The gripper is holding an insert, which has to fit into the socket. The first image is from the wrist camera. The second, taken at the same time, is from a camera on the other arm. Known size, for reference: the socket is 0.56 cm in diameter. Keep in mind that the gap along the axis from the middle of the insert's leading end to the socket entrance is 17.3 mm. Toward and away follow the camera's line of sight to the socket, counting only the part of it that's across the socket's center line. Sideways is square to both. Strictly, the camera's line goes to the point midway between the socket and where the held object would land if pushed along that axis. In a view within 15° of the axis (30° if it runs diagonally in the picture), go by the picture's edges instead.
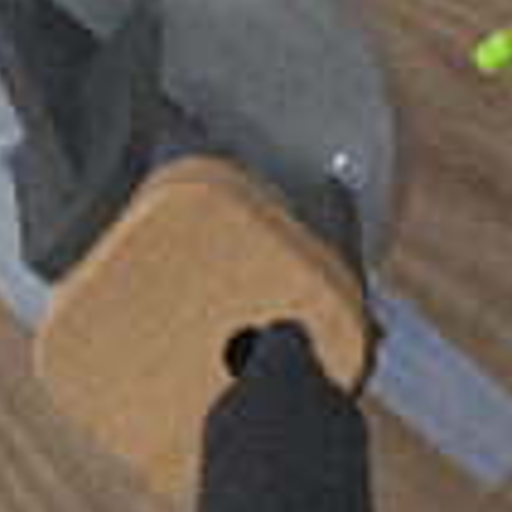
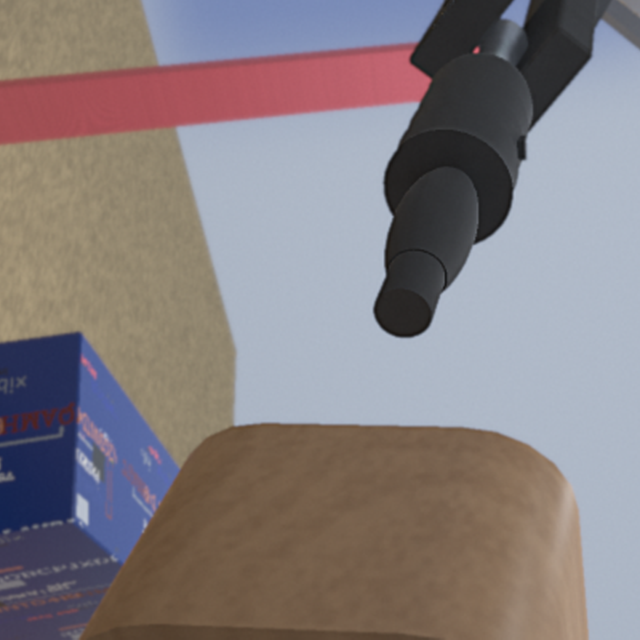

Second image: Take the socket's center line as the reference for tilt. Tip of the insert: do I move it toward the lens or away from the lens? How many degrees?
Away from the lens, 6°
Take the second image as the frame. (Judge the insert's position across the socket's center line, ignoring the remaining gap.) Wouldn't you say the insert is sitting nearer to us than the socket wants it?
Yes
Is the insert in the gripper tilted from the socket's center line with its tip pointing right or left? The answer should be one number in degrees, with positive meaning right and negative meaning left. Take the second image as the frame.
1
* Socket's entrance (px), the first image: [252, 355]
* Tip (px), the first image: [285, 343]
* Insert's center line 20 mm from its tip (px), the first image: [285, 426]
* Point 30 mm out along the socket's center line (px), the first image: [249, 440]
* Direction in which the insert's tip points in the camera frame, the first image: [0.00, -0.45, 0.89]
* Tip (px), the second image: [402, 314]
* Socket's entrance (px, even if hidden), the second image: [336, 530]
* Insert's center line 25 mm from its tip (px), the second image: [449, 186]
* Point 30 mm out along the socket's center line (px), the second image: [432, 286]
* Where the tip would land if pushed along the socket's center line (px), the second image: [338, 466]
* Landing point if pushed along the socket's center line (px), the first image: [284, 300]
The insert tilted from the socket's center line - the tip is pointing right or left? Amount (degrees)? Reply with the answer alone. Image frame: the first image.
0°
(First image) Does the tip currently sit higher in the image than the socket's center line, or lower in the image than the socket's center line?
Higher
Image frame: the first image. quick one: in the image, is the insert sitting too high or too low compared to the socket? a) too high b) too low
a
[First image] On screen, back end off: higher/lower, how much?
Lower, 6°
